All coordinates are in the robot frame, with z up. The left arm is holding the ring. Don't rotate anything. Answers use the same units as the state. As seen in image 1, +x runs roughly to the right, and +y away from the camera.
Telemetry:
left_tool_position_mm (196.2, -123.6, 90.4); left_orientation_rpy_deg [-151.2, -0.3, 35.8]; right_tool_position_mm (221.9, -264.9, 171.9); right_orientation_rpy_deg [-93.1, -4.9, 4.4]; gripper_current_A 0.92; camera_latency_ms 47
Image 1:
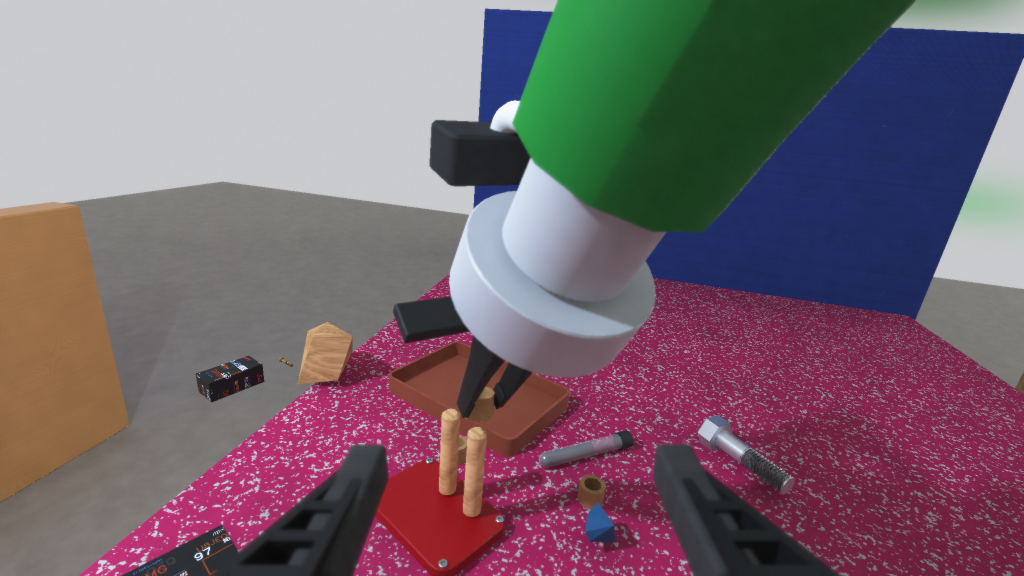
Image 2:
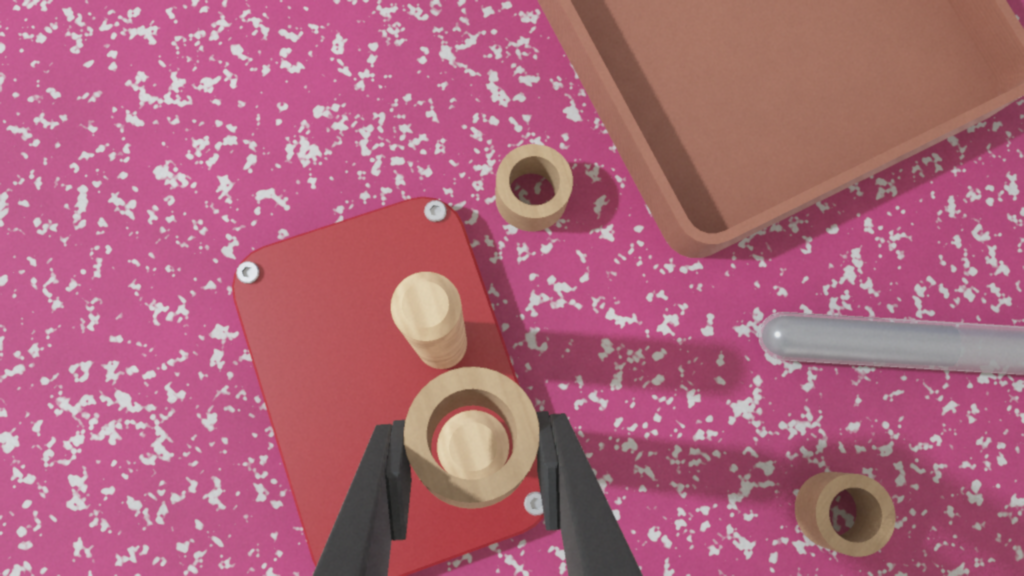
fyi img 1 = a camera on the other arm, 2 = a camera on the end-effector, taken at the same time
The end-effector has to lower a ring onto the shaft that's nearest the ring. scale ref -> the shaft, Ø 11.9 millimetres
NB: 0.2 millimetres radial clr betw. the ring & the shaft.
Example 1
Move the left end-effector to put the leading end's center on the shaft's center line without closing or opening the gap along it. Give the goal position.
(196.3, -123.7, 90.4)
